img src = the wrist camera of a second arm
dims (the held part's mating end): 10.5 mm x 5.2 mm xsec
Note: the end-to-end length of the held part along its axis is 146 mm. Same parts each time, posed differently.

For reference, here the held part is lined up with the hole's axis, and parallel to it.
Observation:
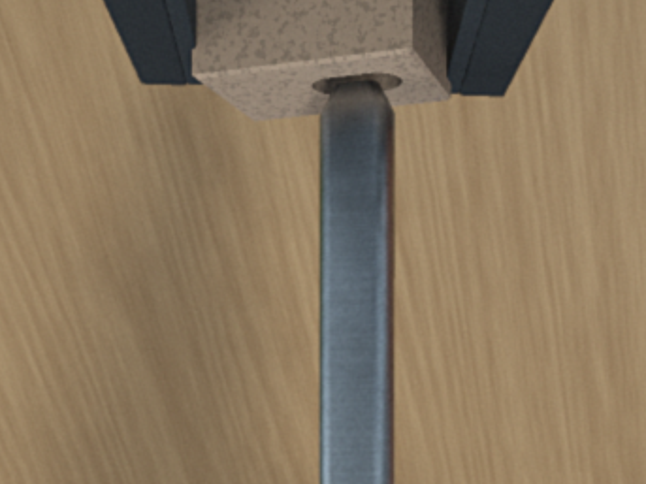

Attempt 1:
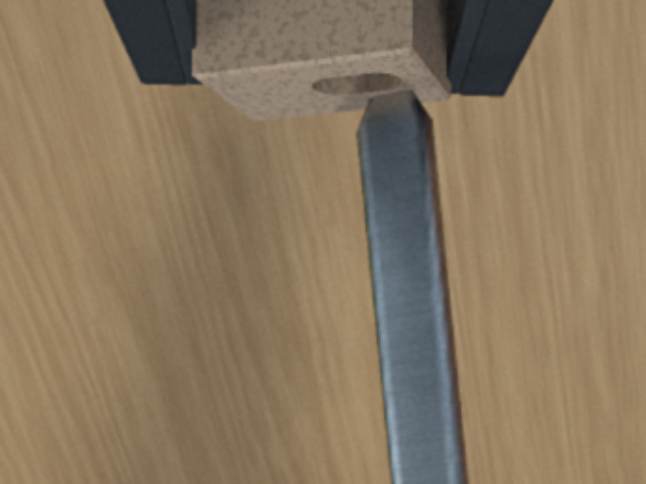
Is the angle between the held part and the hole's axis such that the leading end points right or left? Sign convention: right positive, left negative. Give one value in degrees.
-6

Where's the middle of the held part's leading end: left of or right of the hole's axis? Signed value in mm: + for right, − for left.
4.6

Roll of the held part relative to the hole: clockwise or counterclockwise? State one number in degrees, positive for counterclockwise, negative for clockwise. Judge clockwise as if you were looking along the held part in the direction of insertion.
0
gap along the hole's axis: 2.3 mm

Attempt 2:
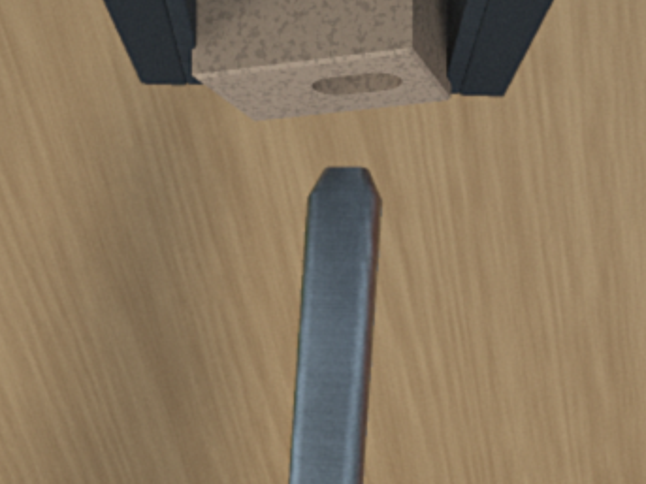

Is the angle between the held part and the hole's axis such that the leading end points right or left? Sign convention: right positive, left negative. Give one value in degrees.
4

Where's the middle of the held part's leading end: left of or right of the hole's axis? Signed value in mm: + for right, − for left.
-1.4

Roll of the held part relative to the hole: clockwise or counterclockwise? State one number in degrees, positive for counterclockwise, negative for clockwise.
-3
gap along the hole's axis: 11.1 mm
